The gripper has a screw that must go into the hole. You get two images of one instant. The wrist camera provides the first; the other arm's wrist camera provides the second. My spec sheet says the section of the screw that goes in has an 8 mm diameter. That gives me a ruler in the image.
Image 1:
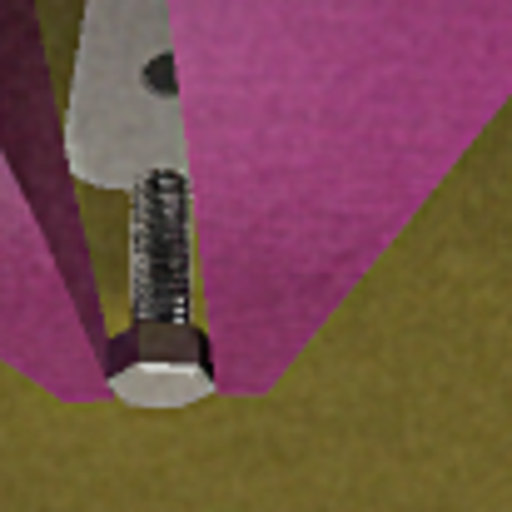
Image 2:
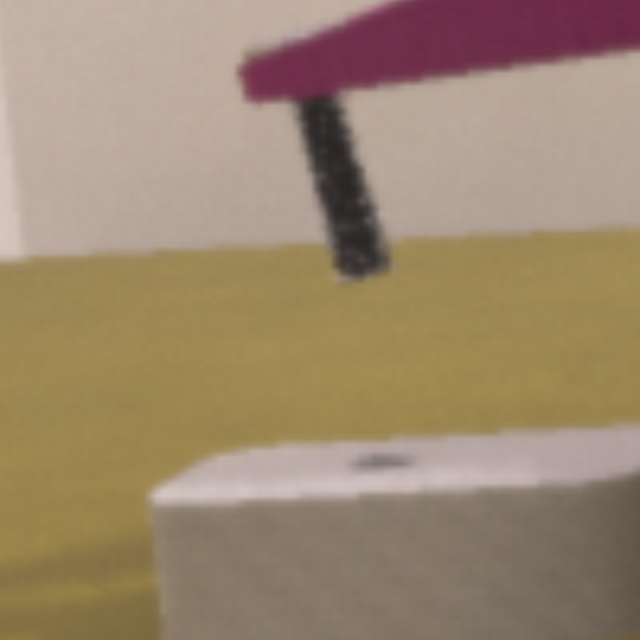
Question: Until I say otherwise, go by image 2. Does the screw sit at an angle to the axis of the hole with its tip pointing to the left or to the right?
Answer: right
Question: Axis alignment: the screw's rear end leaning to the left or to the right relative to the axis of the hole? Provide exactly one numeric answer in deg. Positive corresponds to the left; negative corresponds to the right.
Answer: +10
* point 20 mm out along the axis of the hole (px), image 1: (164, 164)
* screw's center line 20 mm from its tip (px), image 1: (161, 306)
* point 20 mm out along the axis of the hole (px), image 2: (369, 307)
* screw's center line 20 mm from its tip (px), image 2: (323, 124)
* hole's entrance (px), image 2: (384, 461)
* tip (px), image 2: (366, 275)
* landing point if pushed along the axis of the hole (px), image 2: (384, 461)
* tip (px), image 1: (162, 183)
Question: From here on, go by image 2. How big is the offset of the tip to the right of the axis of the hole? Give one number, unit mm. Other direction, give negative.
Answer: 0.0
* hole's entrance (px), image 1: (173, 76)
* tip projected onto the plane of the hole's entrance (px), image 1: (173, 76)
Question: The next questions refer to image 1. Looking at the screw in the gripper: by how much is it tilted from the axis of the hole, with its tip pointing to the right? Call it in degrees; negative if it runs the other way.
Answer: -4
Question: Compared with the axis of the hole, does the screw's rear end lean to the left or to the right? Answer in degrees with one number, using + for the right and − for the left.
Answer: +4
